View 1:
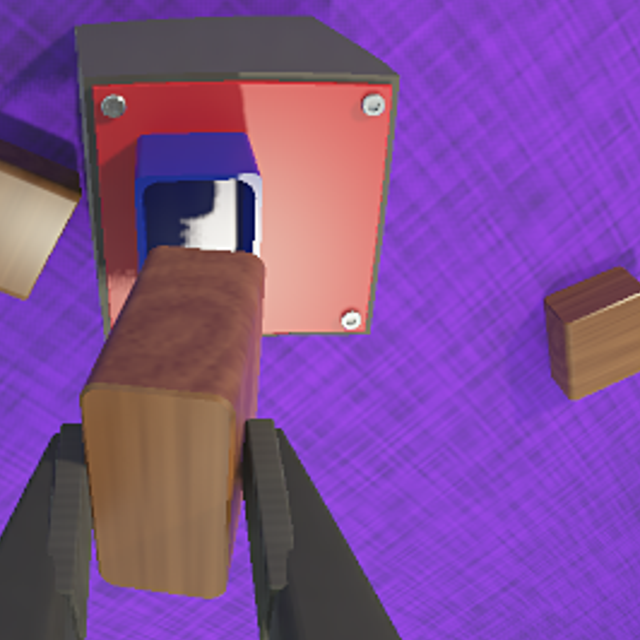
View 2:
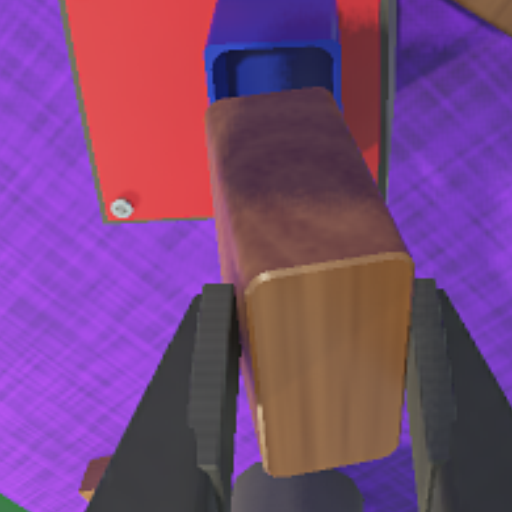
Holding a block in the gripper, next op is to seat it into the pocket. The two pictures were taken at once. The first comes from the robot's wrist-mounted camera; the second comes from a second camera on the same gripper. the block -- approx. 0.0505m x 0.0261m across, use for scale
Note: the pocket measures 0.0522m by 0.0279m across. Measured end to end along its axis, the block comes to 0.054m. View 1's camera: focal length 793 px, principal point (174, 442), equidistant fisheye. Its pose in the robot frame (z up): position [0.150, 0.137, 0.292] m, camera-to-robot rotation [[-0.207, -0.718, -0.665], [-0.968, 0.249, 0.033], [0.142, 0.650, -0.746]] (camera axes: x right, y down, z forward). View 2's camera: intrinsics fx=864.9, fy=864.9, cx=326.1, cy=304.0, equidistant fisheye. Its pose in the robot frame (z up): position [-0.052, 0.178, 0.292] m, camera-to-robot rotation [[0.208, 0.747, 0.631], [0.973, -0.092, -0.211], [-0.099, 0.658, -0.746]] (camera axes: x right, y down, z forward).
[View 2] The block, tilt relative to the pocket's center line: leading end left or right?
Left

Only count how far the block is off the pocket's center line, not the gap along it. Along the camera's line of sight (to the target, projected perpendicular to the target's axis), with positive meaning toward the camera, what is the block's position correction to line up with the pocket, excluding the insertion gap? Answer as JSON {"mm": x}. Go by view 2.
{"mm": -4.1}

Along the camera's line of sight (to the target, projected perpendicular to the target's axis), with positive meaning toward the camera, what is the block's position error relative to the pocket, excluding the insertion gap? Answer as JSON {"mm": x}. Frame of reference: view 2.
{"mm": 4.1}

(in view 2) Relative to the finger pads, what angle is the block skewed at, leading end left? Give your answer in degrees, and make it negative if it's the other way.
12

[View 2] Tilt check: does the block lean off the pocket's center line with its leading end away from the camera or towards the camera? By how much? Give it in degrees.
1° towards
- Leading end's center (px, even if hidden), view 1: (204, 345)
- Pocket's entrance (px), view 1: (199, 274)
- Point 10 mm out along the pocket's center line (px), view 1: (201, 293)
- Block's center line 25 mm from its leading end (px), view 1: (186, 409)
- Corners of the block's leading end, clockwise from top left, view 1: (150, 246), (263, 255), (252, 433), (155, 423)
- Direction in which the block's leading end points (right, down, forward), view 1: [0.19, -0.63, 0.76]
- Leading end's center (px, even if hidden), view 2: (273, 195)
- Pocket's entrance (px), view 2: (278, 147)
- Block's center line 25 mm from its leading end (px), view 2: (297, 270)
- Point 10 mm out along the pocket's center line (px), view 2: (277, 169)
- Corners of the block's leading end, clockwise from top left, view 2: (205, 102), (329, 86), (331, 273), (226, 290)
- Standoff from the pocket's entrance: 26.9 mm
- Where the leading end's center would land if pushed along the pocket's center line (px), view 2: (277, 132)
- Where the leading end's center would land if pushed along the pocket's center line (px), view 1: (199, 287)
